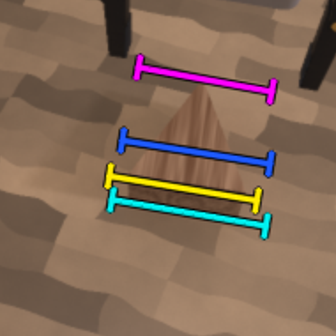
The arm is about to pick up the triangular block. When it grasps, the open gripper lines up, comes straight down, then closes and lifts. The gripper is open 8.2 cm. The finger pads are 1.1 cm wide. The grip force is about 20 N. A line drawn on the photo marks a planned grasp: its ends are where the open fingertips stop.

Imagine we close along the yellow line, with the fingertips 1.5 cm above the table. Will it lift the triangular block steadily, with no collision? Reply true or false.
true
